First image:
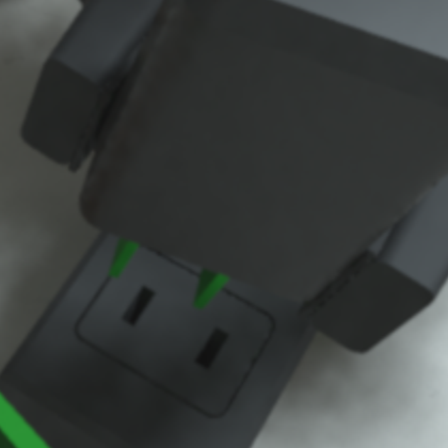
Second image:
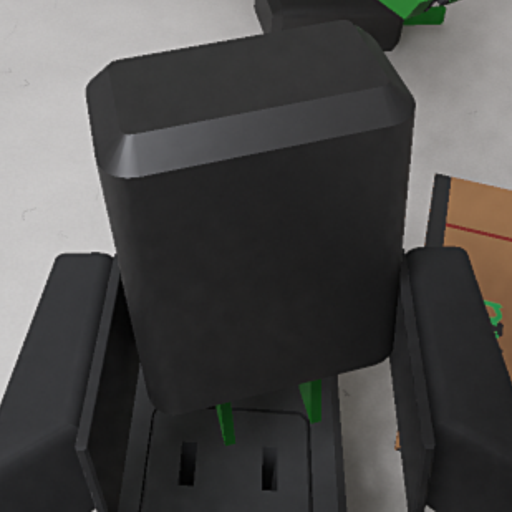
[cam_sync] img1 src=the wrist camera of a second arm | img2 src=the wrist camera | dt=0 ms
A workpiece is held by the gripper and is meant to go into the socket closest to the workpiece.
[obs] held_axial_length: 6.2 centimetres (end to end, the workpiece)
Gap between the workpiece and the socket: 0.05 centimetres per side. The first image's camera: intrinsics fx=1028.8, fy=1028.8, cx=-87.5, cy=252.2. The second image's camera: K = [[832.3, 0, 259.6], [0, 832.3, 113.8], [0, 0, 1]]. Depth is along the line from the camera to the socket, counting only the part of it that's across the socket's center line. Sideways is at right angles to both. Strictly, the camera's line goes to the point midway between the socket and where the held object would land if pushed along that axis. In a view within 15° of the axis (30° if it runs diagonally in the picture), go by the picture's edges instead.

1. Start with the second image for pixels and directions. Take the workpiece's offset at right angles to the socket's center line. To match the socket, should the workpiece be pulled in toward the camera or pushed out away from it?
Pulled in
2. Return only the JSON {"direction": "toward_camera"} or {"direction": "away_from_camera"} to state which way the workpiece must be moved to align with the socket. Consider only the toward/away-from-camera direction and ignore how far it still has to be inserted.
{"direction": "toward_camera"}
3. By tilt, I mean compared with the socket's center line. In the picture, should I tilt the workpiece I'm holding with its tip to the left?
Yes
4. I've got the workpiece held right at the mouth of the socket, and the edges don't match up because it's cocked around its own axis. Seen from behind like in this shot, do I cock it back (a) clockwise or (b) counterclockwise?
a
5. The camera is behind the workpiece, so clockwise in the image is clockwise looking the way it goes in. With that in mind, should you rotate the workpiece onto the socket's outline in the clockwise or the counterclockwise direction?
Rotate it in the clockwise direction.
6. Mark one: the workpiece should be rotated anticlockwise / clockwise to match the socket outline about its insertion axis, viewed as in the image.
clockwise
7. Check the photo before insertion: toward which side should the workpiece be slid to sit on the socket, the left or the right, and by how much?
The left, 5 mm
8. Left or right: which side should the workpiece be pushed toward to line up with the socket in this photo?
left
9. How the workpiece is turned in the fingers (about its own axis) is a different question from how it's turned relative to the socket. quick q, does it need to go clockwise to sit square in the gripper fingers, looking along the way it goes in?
yes
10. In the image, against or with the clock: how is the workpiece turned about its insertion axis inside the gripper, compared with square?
against the clock
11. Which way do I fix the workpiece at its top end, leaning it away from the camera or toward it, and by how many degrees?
Away from the camera, 3°
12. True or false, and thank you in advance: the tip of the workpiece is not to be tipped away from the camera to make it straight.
True
